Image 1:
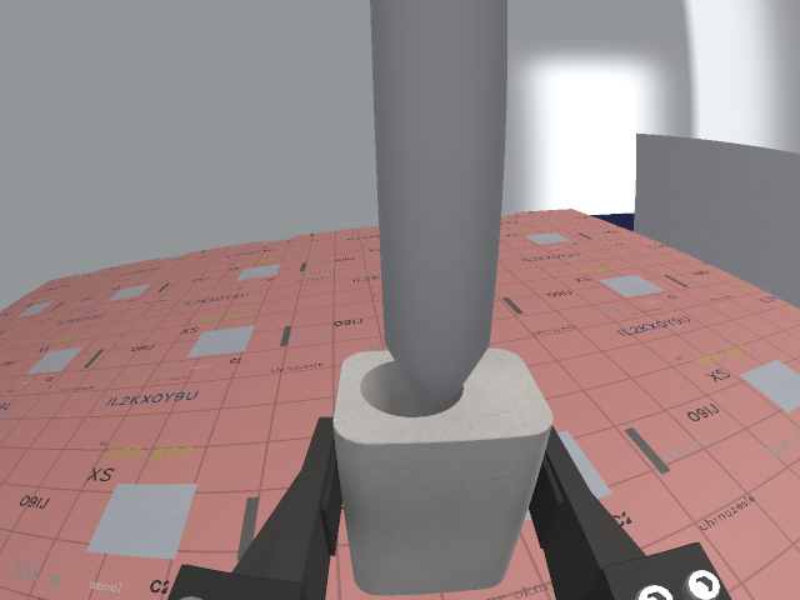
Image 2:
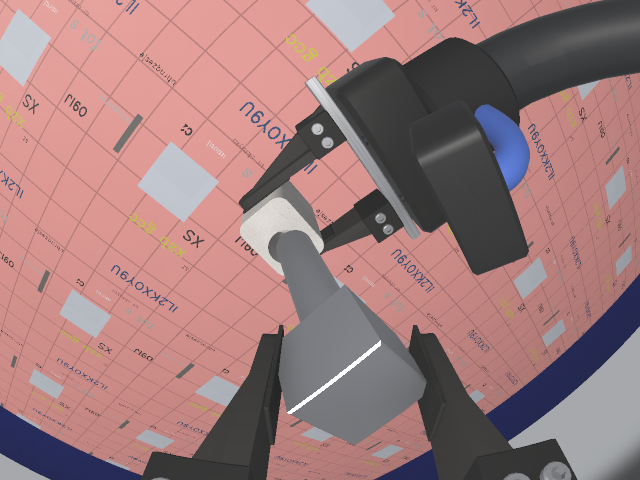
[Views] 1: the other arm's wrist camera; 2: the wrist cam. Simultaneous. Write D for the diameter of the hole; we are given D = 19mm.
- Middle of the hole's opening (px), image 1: (411, 385)
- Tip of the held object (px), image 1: (435, 384)
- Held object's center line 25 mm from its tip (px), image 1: (439, 246)
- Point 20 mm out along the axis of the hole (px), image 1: (413, 282)
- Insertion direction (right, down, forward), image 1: [0.00, 0.92, 0.39]
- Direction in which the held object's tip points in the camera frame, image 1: [0.02, 0.87, 0.50]
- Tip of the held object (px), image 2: (290, 239)
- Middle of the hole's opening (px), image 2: (287, 247)
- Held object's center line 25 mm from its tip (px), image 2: (300, 261)
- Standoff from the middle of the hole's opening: 3.6 mm
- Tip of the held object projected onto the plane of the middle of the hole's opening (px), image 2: (290, 236)
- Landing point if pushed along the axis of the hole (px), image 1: (434, 401)
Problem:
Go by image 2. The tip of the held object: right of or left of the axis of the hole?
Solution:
Right
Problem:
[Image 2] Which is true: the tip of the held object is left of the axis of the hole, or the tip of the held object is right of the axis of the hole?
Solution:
Right
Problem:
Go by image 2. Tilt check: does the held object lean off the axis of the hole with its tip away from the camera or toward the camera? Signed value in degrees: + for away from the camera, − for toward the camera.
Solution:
3
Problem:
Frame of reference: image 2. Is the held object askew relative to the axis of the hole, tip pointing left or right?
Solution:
Left
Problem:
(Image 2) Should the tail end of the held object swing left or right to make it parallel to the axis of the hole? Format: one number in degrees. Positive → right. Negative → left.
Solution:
-7
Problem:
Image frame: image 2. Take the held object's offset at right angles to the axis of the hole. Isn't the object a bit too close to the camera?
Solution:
Yes
